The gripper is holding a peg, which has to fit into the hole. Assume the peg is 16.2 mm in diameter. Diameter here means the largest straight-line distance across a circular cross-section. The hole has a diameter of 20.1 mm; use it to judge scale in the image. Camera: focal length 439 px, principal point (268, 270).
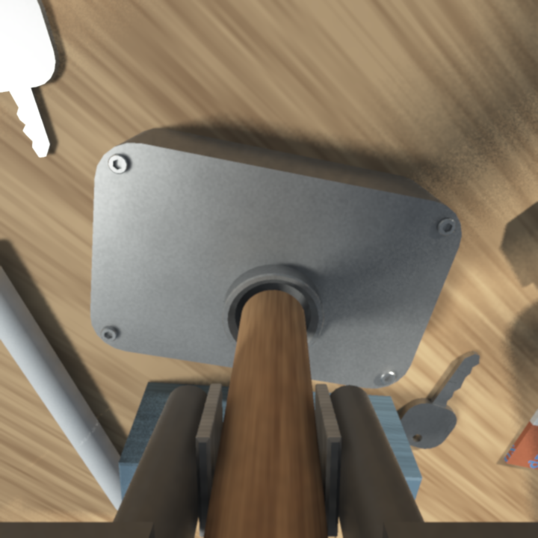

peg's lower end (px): (273, 318)
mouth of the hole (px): (273, 320)
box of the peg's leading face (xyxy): [241, 290, 304, 345]
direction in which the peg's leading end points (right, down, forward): [0.03, -0.39, 0.92]
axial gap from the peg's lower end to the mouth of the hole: 2 mm
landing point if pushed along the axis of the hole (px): (272, 314)
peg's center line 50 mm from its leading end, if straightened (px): (279, 491)

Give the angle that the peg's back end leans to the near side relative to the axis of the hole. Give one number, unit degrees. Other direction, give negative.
2

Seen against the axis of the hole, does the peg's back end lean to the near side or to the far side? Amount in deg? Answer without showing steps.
near side, 2 degrees

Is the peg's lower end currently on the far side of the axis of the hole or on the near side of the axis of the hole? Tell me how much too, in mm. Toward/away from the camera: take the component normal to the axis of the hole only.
near side, 2 mm

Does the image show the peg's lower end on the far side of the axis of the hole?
no

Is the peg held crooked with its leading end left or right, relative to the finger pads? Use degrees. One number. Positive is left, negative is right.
-1

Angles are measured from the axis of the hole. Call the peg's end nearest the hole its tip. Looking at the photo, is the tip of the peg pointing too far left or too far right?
It's pointing too far right.
